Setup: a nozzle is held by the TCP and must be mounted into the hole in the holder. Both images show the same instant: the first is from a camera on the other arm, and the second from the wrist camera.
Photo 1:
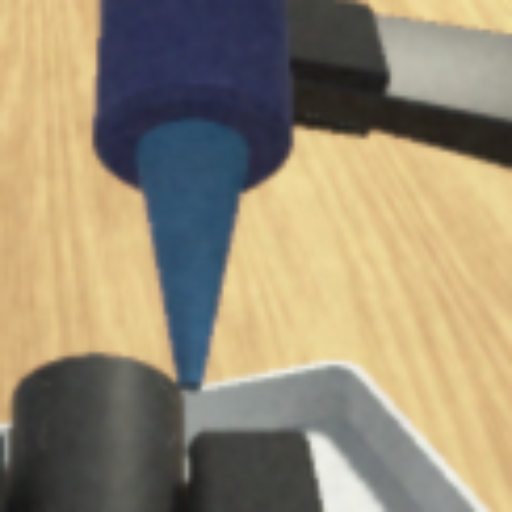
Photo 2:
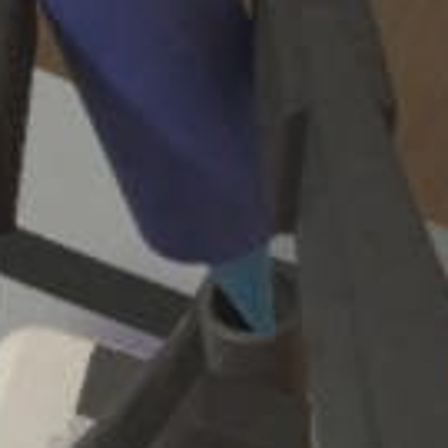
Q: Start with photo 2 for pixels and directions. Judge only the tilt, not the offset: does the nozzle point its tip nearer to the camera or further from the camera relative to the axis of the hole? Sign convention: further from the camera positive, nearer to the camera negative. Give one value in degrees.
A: 0

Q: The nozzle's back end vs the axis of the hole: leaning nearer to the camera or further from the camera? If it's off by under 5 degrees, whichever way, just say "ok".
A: ok

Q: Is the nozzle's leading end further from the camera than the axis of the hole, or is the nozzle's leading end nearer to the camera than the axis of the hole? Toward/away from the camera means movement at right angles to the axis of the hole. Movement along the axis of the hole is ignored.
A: Nearer

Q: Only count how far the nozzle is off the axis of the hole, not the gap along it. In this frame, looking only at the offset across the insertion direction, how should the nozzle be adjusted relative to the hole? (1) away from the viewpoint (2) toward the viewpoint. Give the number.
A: 1

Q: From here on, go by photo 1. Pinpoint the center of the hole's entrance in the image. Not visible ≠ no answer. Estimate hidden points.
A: [97, 401]

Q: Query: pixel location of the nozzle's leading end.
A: [189, 386]

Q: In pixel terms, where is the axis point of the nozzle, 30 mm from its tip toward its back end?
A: [193, 84]

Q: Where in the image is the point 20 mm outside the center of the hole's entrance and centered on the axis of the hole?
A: [100, 206]

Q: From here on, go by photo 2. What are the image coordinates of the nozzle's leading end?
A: [265, 329]

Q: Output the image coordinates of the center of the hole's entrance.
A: [252, 298]

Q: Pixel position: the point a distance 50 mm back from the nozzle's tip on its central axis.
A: [145, 8]

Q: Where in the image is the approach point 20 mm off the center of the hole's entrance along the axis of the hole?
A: [242, 189]

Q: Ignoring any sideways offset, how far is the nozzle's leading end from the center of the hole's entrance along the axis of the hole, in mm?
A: 3.2 mm

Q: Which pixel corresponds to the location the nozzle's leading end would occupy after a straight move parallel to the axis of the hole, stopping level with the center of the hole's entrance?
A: [266, 345]

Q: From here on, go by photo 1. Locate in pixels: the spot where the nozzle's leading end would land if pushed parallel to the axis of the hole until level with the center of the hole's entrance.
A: [190, 420]

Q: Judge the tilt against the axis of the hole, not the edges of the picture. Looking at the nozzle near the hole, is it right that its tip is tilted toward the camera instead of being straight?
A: No

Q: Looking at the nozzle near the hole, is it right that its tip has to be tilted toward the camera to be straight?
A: Yes

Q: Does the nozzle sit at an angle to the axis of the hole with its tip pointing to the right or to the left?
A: Left
